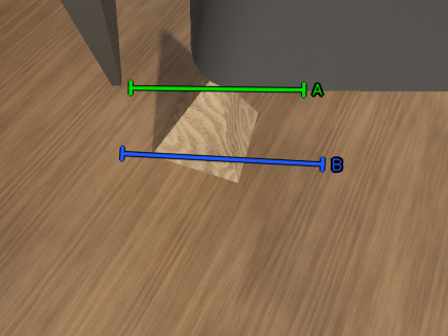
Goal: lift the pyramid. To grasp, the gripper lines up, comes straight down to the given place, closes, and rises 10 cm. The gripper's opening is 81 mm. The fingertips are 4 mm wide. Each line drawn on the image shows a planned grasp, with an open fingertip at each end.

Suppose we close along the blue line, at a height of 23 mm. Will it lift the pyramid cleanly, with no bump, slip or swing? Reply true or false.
false
